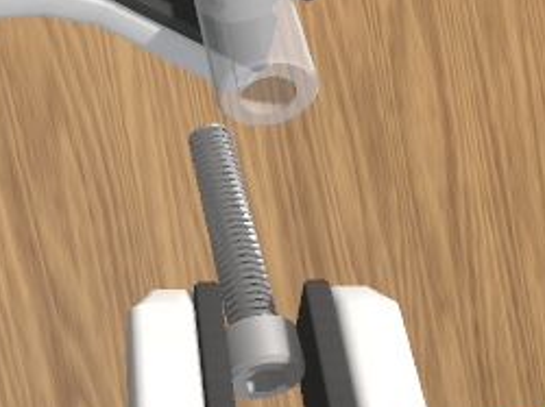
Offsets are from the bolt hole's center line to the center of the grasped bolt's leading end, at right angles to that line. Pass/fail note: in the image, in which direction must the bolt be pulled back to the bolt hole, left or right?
Right
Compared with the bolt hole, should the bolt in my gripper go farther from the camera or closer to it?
It should go farther from the camera.
